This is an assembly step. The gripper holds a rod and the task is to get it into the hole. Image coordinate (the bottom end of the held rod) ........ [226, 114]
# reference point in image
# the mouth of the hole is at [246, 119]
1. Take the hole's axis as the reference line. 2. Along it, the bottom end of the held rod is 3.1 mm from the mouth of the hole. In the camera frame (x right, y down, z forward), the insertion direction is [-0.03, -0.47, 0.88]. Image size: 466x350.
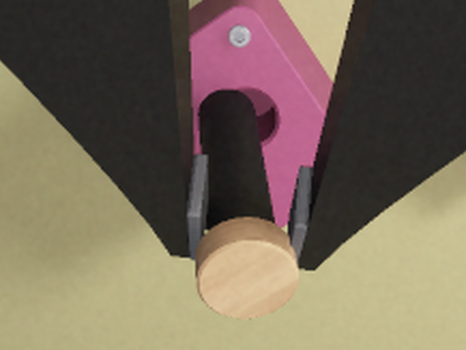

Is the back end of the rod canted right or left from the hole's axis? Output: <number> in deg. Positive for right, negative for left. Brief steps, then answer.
Tip at [226, 114]
50 mm back along its center line: [246, 265]
If it were straight, that would be at [206, 210]
The difference has a component of 49.1 px right
At about 6.22 px/mm, that's 49.1 / 6.22 = 7.9 mm
Its back end leans asin(7.9 / 50) = 9° that way, so its tip points left
Final answer: 9
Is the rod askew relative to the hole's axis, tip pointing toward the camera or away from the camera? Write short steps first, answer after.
If it were straight, the rod would be seen about 18° from end-on
It's seen about 30° from end-on
Its back end leans 30 - 18 = 12° away from the camera, so its tip points toward the camera
Final answer: toward
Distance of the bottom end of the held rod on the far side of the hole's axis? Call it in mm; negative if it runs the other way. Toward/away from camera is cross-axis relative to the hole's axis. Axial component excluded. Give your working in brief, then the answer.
Tip at [226, 114], hole at [246, 119]
Gap along the axis ≈ 3.1 mm
Pushed straight in, it lands at [227, 110]
Its miss has a component of 5.4 px toward the camera
Scale that way ≈ 4.51 px/mm
Offset = 5.4 / 4.51 = 1.2 mm
Final answer: -1.2
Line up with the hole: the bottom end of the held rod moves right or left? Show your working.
Tip at [226, 114], hole at [246, 119]
Gap along the axis ≈ 3.1 mm
Pushed straight in, it lands at [227, 110]
Its miss has a component of 20.4 px left
Scale that way ≈ 4.7 px/mm
Offset = 20.4 / 4.7 = 4.3 mm
Final answer: right
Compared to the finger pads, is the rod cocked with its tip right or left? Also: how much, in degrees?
left, 8°
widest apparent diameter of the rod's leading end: 57 px
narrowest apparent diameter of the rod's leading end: 50 px
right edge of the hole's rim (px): [275, 125]
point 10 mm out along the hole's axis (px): [244, 134]
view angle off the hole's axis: 18°
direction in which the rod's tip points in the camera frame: [-0.14, -0.64, 0.75]
